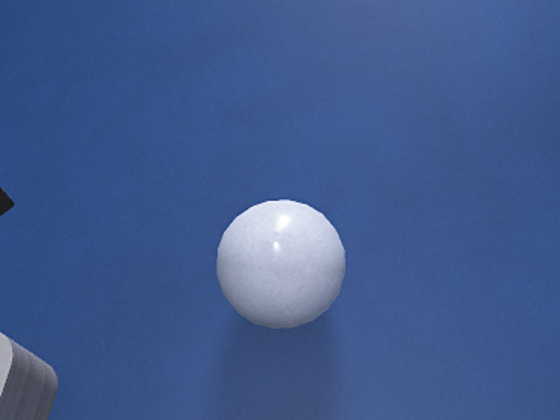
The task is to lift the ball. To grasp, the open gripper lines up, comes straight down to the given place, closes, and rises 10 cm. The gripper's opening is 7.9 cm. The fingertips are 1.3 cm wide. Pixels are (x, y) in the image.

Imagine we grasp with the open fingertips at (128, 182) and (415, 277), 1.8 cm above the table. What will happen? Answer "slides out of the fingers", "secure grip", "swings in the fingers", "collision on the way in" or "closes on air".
secure grip
